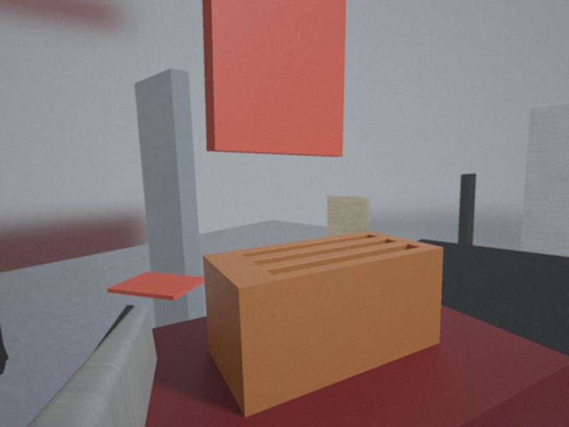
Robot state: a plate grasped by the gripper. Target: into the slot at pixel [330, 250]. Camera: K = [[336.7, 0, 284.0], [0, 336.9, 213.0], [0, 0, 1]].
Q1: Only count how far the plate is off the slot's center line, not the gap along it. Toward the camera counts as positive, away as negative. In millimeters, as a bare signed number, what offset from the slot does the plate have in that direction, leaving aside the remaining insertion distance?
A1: 7
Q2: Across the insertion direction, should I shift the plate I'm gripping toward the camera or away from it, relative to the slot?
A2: I should shift it away from the camera.
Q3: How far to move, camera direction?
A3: 7 mm away from the camera.
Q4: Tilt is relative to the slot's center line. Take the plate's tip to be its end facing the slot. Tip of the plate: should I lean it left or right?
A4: Right.
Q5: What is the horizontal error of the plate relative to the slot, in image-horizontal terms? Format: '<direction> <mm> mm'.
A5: left 17 mm
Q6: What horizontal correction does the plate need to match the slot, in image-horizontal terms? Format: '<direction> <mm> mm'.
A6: right 17 mm
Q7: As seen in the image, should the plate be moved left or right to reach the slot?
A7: Right
